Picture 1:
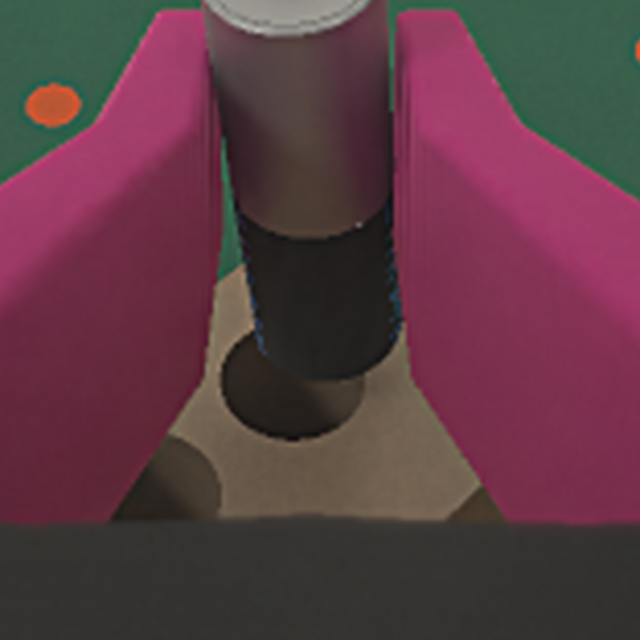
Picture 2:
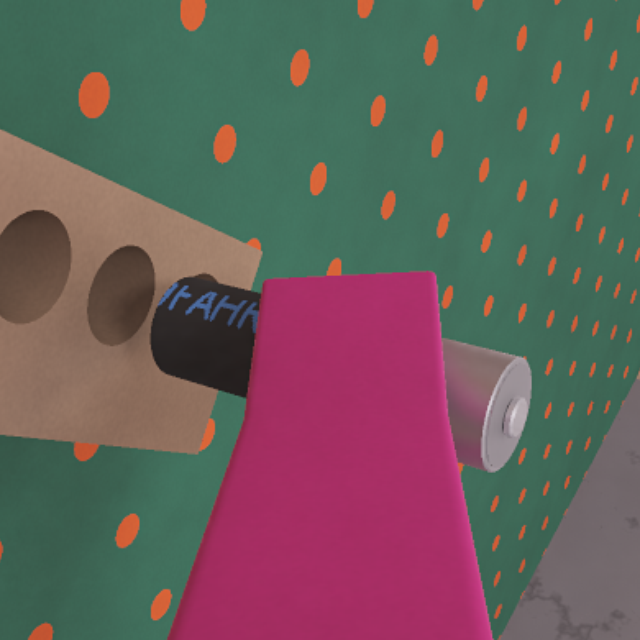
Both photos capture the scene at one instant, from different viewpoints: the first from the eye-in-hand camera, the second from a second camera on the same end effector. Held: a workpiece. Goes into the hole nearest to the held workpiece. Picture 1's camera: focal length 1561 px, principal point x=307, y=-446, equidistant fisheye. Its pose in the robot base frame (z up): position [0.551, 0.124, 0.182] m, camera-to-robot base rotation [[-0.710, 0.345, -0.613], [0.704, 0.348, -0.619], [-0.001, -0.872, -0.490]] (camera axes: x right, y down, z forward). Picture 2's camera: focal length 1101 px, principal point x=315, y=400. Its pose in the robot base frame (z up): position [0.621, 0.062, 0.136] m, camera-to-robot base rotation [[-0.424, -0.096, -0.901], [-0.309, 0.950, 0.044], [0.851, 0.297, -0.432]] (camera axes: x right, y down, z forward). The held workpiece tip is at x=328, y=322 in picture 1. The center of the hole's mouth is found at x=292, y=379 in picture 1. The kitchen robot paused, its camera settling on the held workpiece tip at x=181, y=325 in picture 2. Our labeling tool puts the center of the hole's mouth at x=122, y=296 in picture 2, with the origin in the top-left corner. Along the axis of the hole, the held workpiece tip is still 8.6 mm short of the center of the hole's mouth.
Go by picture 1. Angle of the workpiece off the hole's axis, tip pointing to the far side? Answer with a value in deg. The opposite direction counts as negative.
-0.1

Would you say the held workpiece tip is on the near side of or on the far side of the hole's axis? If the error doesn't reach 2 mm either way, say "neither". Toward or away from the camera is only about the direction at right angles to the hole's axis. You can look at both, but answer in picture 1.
neither

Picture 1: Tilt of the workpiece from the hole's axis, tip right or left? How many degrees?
Right, 3.8°
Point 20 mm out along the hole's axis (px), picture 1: x=291, y=270
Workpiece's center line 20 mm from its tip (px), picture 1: x=315, y=202
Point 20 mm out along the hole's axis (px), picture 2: x=238, y=334
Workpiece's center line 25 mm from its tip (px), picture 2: x=332, y=367
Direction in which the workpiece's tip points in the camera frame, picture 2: [-0.84, -0.25, 0.47]
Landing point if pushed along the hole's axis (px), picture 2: x=133, y=310
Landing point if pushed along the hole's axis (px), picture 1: x=327, y=367

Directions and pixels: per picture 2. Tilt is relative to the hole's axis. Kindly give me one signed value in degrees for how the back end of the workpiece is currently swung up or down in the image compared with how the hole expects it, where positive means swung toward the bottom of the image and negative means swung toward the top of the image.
-2.6°

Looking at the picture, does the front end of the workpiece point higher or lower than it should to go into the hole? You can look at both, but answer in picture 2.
lower
